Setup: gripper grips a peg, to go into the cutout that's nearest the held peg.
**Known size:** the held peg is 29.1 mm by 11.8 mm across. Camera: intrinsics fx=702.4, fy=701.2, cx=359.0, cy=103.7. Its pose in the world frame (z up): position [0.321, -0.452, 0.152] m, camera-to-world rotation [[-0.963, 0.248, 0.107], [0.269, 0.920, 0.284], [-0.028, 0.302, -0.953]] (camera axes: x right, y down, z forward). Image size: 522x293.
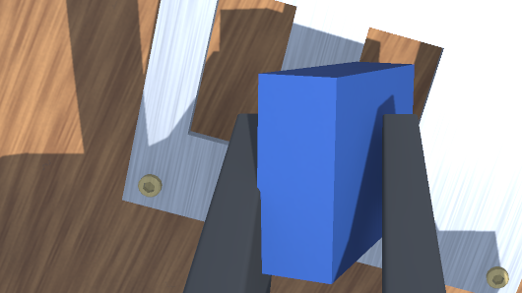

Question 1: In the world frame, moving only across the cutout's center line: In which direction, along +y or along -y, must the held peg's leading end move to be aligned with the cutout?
-y
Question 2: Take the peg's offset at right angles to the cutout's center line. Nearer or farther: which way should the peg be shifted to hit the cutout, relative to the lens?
Nearer
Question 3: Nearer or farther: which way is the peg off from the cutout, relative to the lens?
Farther
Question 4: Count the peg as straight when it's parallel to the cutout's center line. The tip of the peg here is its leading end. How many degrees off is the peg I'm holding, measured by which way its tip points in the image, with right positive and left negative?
17°
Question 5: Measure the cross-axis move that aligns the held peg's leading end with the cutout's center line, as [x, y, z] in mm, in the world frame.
[-0.8, -1.7, 0.0]
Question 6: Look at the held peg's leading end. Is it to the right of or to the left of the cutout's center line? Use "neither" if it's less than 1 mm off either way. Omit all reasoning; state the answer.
neither
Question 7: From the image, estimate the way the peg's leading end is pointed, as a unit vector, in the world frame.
[-0.24, 0.26, -0.93]
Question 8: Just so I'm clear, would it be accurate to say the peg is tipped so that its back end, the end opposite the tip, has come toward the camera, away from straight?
Yes
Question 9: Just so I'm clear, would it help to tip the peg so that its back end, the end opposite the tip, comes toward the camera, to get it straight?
No
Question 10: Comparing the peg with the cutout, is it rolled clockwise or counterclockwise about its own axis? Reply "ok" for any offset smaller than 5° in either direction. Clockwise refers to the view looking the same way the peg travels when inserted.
counterclockwise
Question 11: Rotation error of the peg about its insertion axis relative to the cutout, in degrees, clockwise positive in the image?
-16
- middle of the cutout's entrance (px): (383, 112)
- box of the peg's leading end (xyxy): [352, 61, 414, 212]
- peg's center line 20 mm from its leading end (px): (347, 153)
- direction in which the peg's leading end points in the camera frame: [0.33, -0.10, 0.94]
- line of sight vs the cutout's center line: 18°
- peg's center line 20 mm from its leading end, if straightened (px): (383, 177)
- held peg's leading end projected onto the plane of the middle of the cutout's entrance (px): (382, 120)
